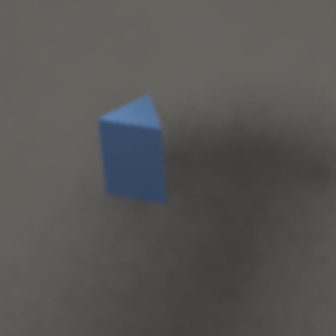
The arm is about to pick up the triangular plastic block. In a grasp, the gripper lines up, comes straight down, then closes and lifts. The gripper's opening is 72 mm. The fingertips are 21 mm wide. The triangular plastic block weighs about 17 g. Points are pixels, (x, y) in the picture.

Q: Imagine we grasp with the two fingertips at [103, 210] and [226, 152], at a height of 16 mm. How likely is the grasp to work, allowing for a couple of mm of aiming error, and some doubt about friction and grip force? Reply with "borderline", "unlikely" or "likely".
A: borderline
